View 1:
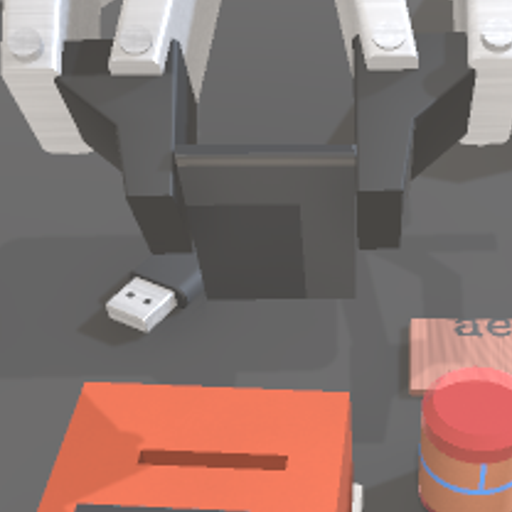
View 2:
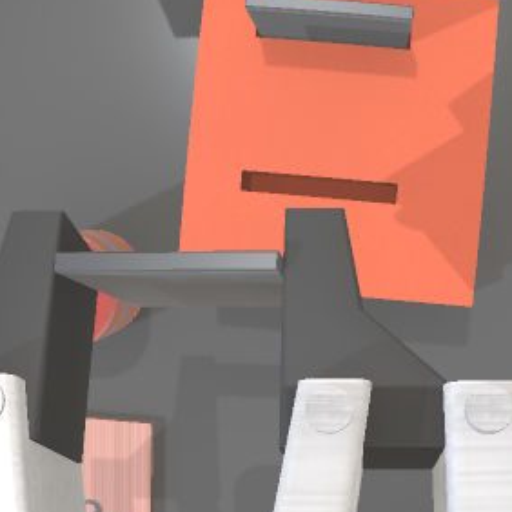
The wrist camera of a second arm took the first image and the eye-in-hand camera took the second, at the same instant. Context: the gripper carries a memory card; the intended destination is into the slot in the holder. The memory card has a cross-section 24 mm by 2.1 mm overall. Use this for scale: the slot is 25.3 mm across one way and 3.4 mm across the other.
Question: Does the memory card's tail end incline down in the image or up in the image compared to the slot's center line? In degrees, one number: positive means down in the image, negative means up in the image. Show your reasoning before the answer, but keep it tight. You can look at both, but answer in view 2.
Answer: Leading end at (218, 299)
30 mm back along its center line: (167, 264)
If it were straight, that would be at (173, 325)
The difference has a component of 60.7 px up in the image
At about 9.49 px/mm, that's 60.7 / 9.49 = 6.4 mm
Its tail end leans asin(6.4 / 30) = 12° that way, so its leading end points down in the image
Answer: -12
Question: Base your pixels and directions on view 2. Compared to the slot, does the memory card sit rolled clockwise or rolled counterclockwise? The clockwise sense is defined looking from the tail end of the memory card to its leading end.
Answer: Counterclockwise
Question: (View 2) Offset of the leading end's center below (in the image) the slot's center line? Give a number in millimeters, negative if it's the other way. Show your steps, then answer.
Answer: Leading end at (218, 299), slot at (318, 187)
Gap along the axis ≈ 22.3 mm
Pushed straight in, it lands at (240, 286)
Its miss has a component of 99.8 px down in the image
Scale that way ≈ 6.17 px/mm
Offset = 99.8 / 6.17 = 16.2 mm
Answer: +16.2
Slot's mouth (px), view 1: (212, 459)
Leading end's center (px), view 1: (281, 294)
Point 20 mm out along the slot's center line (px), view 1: (194, 377)
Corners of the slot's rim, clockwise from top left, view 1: (141, 449), (288, 455), (285, 470), (136, 464)
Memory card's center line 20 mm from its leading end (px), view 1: (272, 210)
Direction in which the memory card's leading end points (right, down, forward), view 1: [-0.02, 0.48, 0.88]
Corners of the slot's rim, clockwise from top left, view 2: (242, 170), (397, 183), (396, 204), (240, 190)
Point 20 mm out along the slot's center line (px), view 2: (311, 182)
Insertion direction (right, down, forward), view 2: [0.00, -0.07, 1.00]
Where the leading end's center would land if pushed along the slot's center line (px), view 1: (291, 389)
